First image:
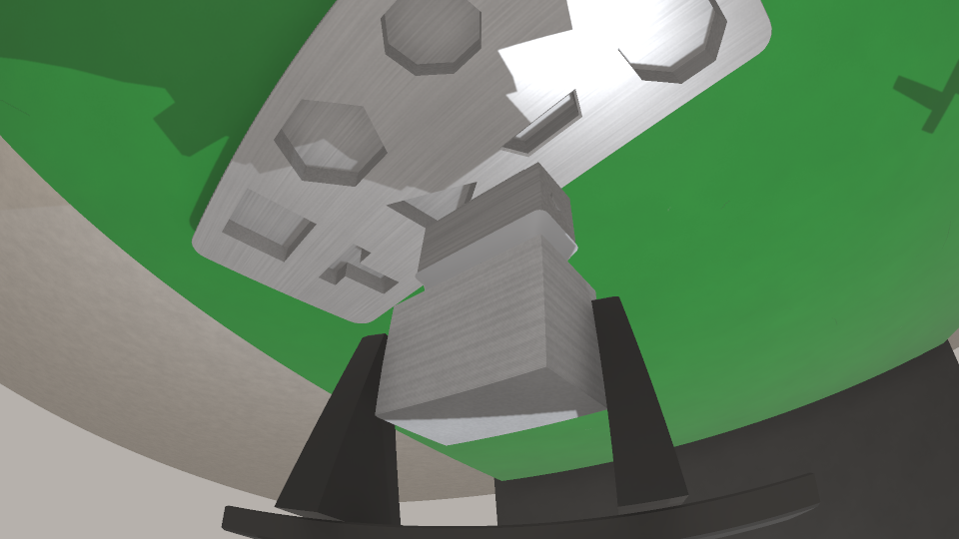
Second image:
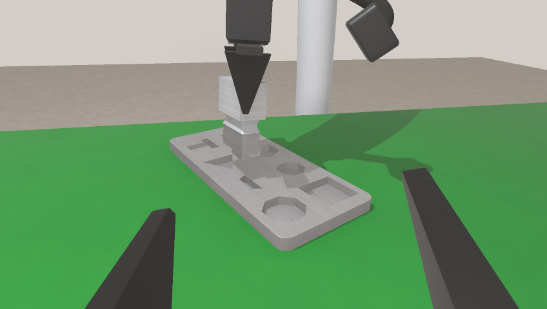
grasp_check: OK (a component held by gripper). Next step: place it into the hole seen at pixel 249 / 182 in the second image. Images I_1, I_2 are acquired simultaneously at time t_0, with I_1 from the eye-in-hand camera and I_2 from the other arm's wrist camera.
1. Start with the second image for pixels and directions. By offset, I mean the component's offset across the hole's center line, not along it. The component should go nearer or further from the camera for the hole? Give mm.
Nearer, 19.0 mm.
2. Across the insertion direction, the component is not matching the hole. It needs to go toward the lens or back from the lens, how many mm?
Toward the lens, 19.0 mm.
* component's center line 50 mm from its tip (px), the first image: (488, 343)
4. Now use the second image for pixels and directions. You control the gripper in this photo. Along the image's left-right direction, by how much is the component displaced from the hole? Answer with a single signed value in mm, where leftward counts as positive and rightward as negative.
+8.2 mm
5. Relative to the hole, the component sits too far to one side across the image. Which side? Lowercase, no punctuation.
left
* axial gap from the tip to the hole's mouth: 16.4 mm
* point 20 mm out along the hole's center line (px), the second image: (249, 161)
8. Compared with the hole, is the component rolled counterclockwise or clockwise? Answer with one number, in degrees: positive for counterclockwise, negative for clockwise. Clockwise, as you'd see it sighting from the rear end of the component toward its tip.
-6
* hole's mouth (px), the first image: (545, 128)
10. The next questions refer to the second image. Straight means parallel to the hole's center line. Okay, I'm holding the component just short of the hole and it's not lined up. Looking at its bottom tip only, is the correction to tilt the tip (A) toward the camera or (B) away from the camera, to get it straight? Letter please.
B
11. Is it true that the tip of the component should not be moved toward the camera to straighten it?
Yes
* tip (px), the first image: (495, 195)
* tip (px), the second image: (239, 156)
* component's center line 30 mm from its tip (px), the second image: (240, 123)
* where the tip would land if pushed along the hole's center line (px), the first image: (491, 161)
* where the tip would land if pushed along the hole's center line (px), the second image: (240, 172)
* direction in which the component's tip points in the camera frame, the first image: [0.05, -0.77, 0.64]
